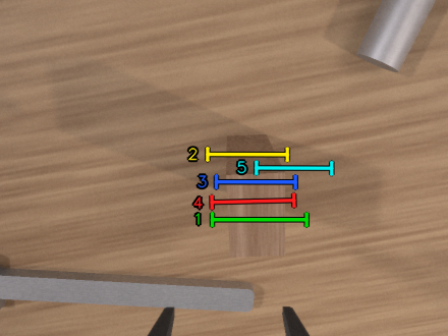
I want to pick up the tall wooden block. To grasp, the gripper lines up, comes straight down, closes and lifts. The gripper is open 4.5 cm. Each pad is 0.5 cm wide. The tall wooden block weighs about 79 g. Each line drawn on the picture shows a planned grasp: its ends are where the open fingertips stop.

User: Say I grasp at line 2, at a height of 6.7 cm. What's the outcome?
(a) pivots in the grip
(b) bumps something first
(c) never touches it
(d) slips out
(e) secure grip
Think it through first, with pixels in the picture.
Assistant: Open fingertips: (207, 154) and (287, 154)
Way in: clear.
The fingers overlap it by 4.2 cm from their tips.
Width at the pads: 2.8 cm
Once gripped, the pads press on it head-on.
Weight: about 79 g
Center of mass: (251, 185), 2.1 cm horizontally from the middle of where it's gripped
The pads can hold that.
Answer: e
